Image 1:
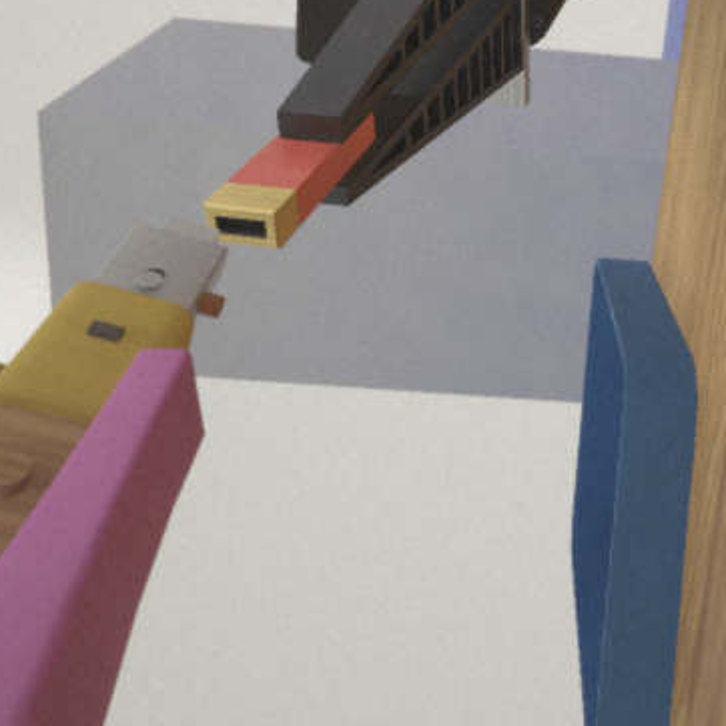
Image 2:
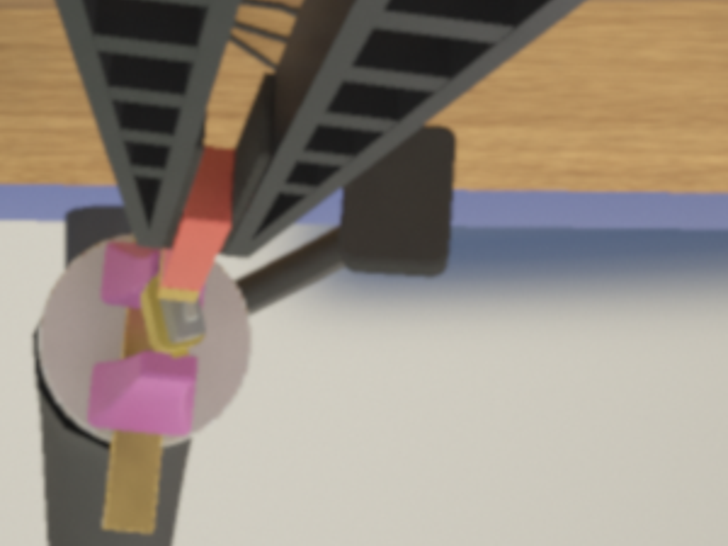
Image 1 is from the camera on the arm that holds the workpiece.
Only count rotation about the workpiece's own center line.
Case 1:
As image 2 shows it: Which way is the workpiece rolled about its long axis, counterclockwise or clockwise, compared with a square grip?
Counterclockwise
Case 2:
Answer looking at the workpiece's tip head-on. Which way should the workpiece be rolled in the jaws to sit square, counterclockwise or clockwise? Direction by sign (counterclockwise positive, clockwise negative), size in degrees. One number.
-19
